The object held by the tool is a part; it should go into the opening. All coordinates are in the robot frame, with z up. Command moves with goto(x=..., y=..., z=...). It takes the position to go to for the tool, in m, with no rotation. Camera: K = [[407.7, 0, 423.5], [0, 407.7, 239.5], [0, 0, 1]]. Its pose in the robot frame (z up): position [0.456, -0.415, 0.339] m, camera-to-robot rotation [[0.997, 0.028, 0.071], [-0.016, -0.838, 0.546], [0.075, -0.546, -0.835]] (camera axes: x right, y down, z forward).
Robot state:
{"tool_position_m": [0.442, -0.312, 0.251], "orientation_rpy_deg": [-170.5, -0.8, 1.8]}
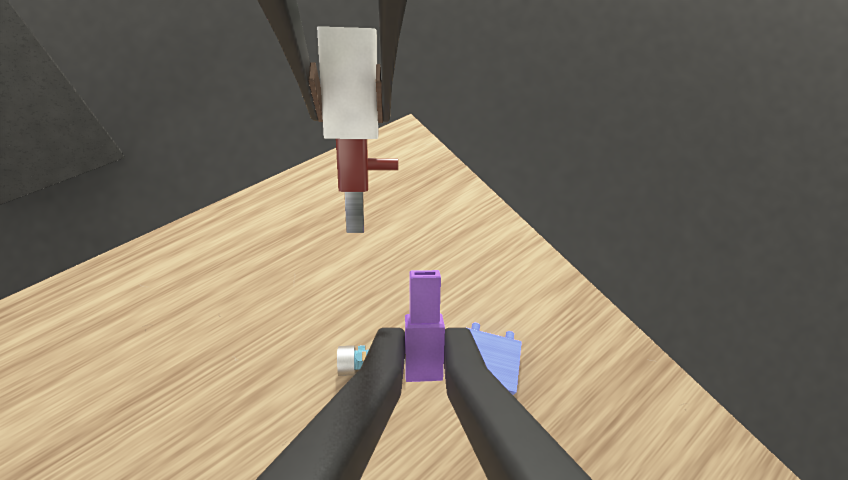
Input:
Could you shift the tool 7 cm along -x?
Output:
goto(x=0.372, y=-0.312, z=0.251)
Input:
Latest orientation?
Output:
[-170.5, -0.8, 1.8]
